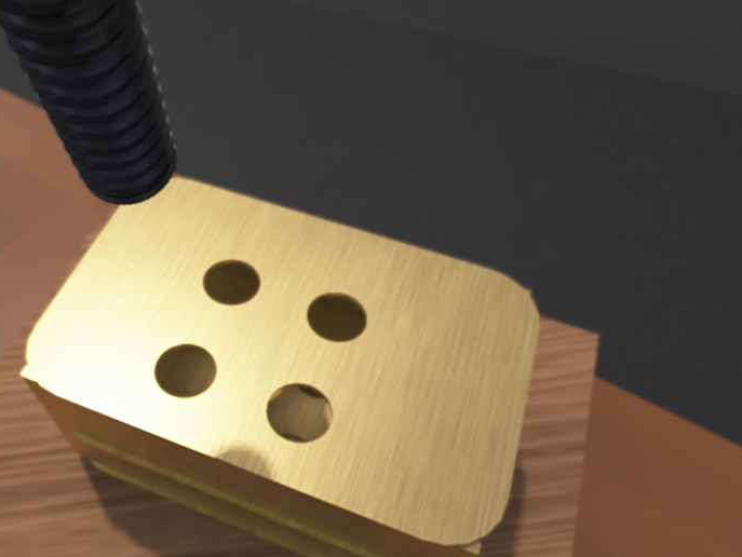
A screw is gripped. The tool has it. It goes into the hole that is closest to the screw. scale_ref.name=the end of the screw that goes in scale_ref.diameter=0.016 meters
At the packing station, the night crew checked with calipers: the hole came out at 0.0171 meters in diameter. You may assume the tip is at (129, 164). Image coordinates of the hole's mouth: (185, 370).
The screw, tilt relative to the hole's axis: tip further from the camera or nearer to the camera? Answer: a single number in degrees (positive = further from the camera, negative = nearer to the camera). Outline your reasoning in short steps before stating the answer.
If it were straight, the screw would be seen about 51° from end-on
It's seen about 39° from end-on
Its top leans 51 - 39 = 12° nearer to the camera, so its tip points further from the camera
So: 12

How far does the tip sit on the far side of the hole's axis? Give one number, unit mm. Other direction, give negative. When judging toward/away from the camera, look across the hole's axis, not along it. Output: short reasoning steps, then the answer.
Tip at (129, 164), hole at (185, 370)
Gap along the axis ≈ 65.6 mm
Pushed straight in, it lands at (170, 368)
Its miss has a component of 4.7 px further from the camera
Scale that way ≈ 3.24 px/mm
Offset = 4.7 / 3.24 = 1.5 mm
So: 1.5

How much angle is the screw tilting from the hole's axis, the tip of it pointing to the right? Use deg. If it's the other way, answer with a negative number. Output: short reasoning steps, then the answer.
Tip at (129, 164)
20 mm back along its center line: (88, 60)
If it were straight, that would be at (103, 34)
The difference has a component of 18.5 px to the left
At about 8.04 px/mm, that's 18.5 / 8.04 = 2.3 mm
Its top leans asin(2.3 / 20) = 7° that way, so its tip points to the right
So: 7

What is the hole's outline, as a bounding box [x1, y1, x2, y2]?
[153, 343, 217, 398]

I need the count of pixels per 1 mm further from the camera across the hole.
3.3

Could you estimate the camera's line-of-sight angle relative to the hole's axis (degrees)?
30°

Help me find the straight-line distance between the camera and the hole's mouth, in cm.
14.5 cm
